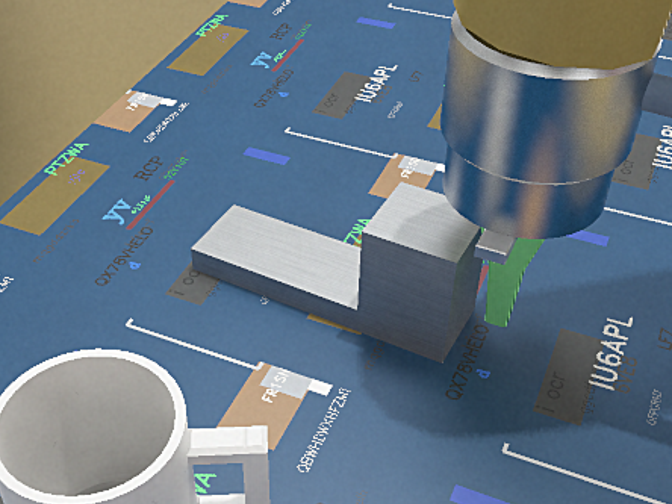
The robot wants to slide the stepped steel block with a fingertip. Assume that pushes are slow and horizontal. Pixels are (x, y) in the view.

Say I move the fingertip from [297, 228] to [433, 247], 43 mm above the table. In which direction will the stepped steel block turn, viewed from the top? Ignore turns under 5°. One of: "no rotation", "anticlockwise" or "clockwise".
no rotation
